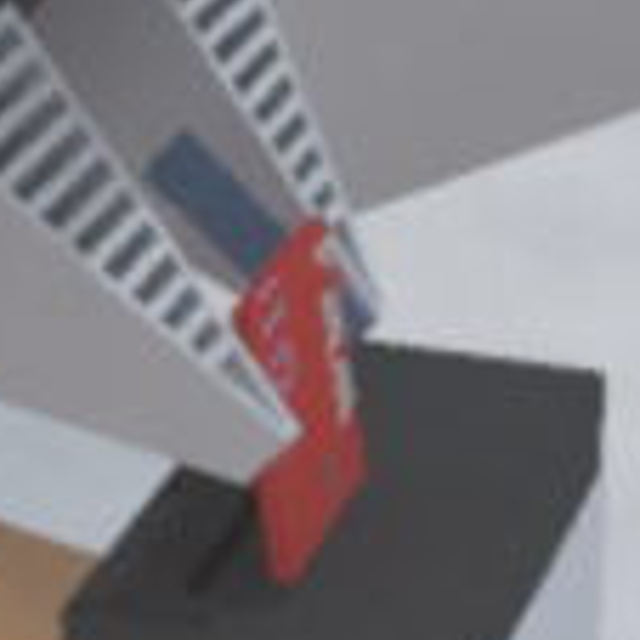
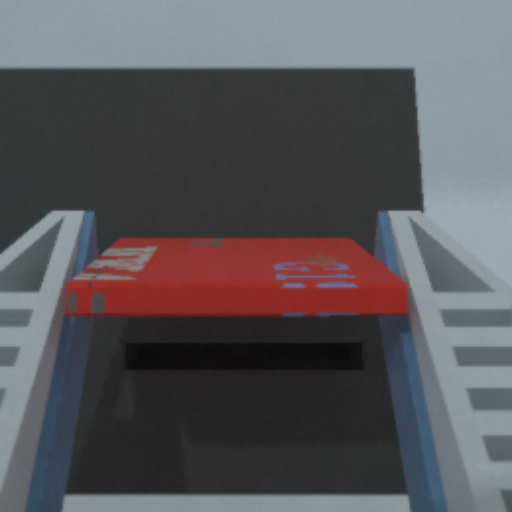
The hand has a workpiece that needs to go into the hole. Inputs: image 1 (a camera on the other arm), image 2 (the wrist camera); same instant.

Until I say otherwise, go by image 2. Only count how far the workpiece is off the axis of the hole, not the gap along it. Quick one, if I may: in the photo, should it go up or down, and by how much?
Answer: Down, 10.4 mm

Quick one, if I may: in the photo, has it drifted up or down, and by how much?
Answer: Up, 10.4 mm

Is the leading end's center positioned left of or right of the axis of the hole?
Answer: left

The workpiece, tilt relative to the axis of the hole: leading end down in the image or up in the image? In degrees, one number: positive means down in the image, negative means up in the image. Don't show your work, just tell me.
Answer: -7

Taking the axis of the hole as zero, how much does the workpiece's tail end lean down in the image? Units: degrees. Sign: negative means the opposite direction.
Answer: 7

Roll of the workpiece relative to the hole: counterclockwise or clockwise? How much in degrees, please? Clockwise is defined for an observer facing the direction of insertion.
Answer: 0 degrees
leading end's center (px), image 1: [321, 527]
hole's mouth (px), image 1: [231, 535]
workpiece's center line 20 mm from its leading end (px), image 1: [295, 364]
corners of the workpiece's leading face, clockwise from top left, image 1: [347, 474], [365, 475], [292, 584], [274, 582]
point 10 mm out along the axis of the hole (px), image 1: [227, 457]
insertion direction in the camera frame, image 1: [0.04, 0.84, 0.55]
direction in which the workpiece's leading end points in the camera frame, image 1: [0.16, 0.85, 0.51]
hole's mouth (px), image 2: [243, 356]
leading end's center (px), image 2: [235, 249]
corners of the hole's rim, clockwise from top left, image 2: [125, 343], [362, 343], [363, 370], [124, 370]
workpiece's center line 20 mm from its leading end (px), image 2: [236, 276]
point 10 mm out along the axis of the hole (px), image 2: [244, 367]
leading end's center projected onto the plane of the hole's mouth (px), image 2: [235, 249]
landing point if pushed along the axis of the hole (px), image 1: [321, 546]
